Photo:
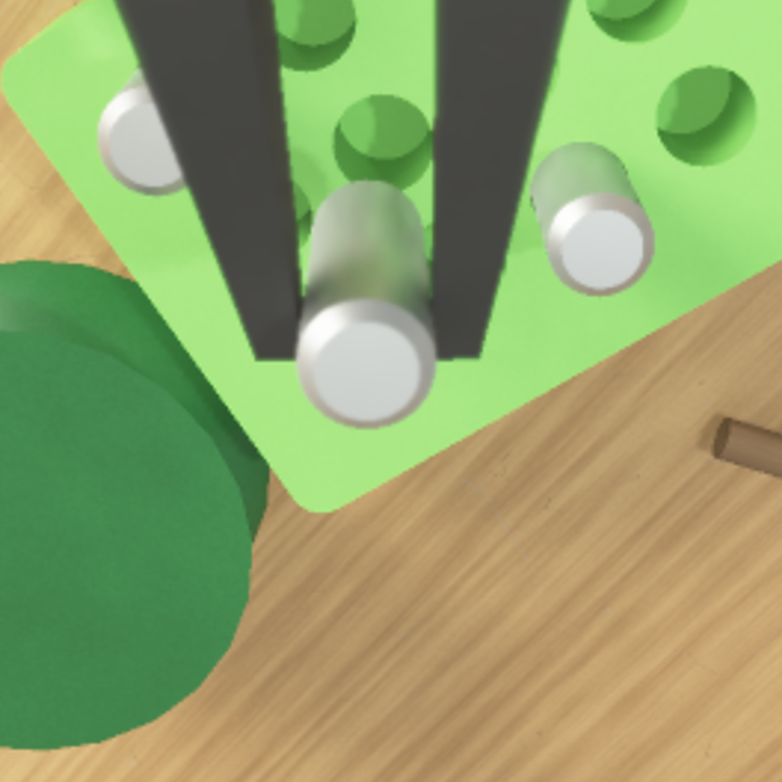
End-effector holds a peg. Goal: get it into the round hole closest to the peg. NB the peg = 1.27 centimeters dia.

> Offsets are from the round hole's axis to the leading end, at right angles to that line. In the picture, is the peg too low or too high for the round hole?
It's too low in the picture.
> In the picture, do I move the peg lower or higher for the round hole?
Move it higher in the picture.
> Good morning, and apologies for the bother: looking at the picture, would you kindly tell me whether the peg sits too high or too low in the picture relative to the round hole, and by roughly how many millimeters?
Too low, by 3.8 mm
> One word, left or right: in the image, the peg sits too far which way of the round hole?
left
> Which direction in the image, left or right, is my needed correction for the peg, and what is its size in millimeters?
Right, 1.5 mm
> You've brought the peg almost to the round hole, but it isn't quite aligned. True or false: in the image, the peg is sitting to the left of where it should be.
True
